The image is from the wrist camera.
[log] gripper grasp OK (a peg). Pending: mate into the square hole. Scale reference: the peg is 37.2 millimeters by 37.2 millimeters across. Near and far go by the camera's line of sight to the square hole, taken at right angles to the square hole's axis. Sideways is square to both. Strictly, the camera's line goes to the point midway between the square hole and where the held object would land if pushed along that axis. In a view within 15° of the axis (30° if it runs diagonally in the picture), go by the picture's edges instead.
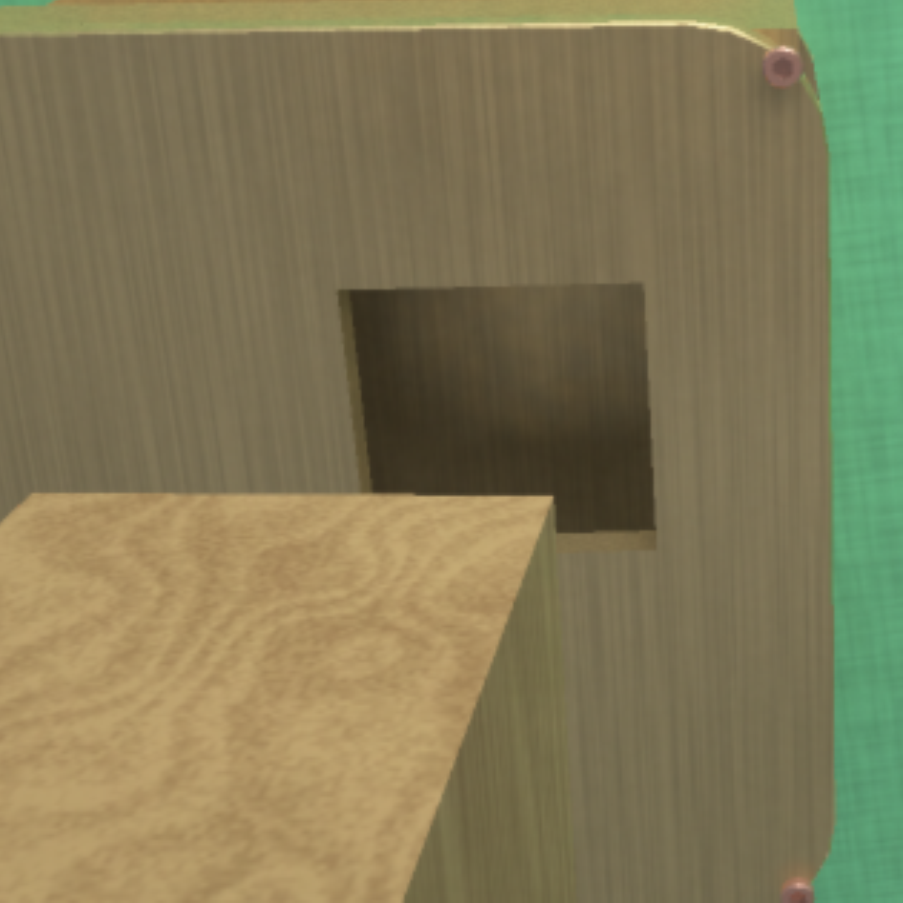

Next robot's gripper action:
Tilt the peg's rear end 3° to the right, pivoting on its tip. Move the peg 5.9 mm to the right and 12.2 mm away from the viewer. Then slide it straight in.
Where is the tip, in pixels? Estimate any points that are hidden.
(324, 706)
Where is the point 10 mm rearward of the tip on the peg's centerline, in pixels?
(277, 794)
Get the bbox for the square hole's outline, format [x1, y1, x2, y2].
[337, 282, 656, 559]
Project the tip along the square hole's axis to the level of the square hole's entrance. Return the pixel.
(490, 325)
